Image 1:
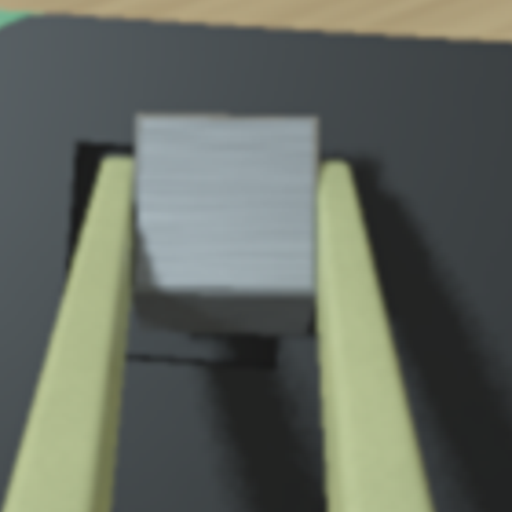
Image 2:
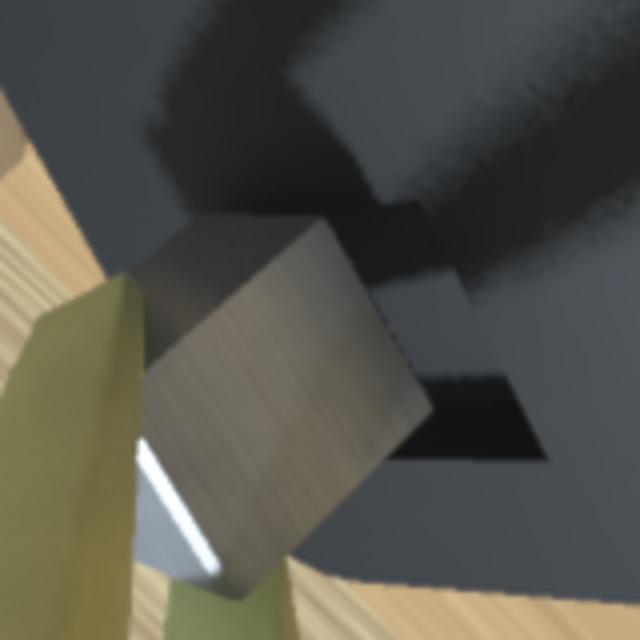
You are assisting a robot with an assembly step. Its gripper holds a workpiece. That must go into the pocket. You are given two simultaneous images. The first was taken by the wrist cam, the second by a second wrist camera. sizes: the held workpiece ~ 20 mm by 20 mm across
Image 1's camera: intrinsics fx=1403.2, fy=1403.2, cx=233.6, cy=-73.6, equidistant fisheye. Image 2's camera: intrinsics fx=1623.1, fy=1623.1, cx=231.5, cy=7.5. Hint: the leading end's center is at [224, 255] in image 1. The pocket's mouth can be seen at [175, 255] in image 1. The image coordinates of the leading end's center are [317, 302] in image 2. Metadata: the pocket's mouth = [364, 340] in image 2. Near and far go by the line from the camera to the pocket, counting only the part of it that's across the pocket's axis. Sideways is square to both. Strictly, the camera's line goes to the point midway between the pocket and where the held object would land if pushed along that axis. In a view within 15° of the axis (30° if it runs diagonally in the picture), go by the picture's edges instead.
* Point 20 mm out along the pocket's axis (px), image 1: [172, 258]
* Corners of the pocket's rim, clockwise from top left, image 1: [75, 140], [290, 154], [277, 369], [60, 354]
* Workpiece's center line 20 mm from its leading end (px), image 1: [225, 213]
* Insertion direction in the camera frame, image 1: [-0.02, 0.21, 0.98]
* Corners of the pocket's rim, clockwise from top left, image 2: [194, 228], [419, 199], [550, 462], [318, 458]
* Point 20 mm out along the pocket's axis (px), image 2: [244, 486]
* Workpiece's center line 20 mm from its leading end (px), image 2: [155, 447]
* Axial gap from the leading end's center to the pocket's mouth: 2.6 mm
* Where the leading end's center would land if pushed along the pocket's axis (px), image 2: [332, 285]
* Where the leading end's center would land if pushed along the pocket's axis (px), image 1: [224, 254]

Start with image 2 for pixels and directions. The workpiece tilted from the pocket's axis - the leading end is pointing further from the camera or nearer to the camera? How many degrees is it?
Nearer, 13.0°

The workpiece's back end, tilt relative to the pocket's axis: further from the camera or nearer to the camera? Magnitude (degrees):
Further, 13.0°

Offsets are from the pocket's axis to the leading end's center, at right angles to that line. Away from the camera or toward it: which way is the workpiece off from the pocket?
toward

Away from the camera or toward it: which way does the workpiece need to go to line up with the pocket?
away

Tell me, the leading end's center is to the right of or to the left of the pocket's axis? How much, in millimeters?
Left, 5.4 mm

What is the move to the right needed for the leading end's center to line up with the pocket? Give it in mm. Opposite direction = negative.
+5.4

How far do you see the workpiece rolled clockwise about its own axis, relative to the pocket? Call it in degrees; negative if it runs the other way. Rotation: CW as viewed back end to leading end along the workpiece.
-2.4

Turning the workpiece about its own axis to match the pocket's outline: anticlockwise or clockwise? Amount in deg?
Clockwise, 2.4°

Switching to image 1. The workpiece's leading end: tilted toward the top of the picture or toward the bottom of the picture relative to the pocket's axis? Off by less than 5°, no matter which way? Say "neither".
Down

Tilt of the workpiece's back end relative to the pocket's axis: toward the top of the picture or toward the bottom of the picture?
Up

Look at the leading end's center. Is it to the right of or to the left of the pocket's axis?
Right

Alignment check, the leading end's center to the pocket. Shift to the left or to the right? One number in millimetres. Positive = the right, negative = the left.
-6.1
